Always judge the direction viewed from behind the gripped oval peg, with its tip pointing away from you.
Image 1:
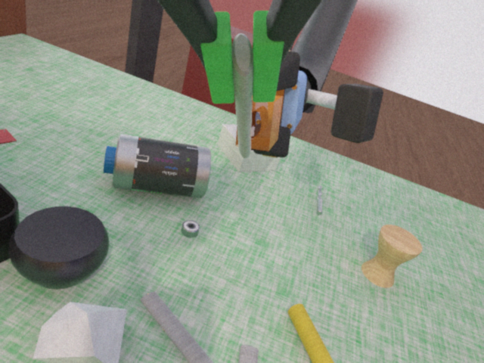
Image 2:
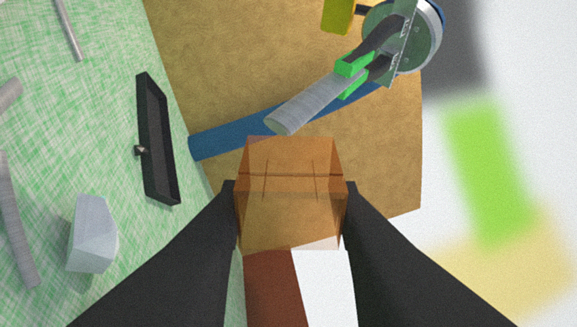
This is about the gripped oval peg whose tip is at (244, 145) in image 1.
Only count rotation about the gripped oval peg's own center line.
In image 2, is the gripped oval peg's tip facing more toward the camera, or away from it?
toward
